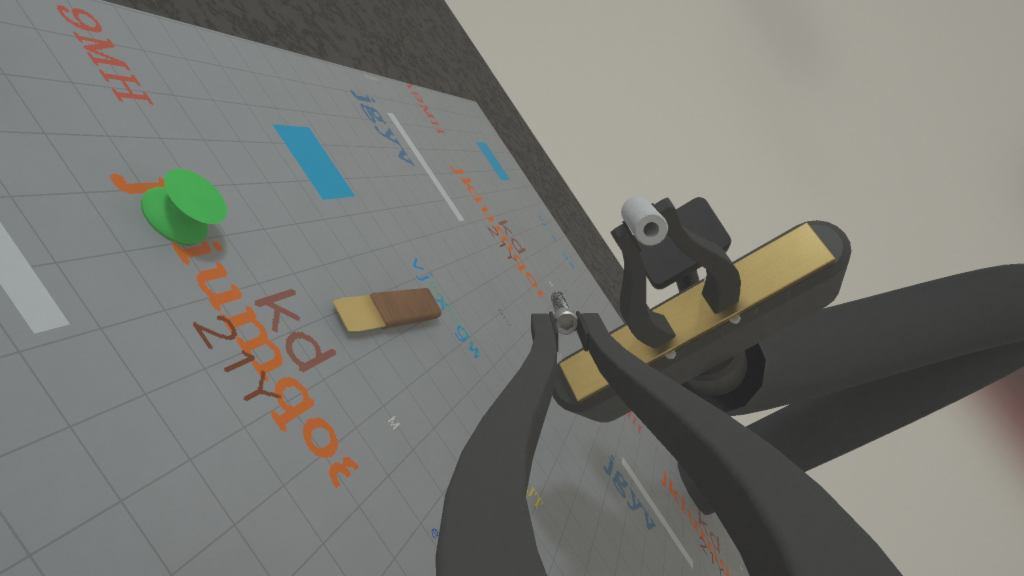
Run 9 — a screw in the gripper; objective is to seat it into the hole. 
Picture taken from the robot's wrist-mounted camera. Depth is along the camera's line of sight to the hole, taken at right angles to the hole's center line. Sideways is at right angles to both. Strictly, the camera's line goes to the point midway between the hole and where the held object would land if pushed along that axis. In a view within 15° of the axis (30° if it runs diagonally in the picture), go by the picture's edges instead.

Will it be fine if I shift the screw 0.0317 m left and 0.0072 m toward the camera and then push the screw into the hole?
Not yet. That move goes the wrong way. Tilt the screw's back end 4° left and 4° away from the camera, pivoting on its tip. Shift the screw 0.0317 m right and 0.0072 m toward the camera. Then guide it straight in.
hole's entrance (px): (651, 229)
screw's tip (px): (557, 297)
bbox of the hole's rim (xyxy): [643, 222, 659, 237]
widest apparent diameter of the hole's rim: 16 px
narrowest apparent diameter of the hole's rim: 15 px
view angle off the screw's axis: 17°
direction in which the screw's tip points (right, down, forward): [-0.02, -0.26, 0.96]

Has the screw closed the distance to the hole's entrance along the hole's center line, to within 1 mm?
yes
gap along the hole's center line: 0.0009 m
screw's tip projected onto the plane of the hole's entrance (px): (557, 296)
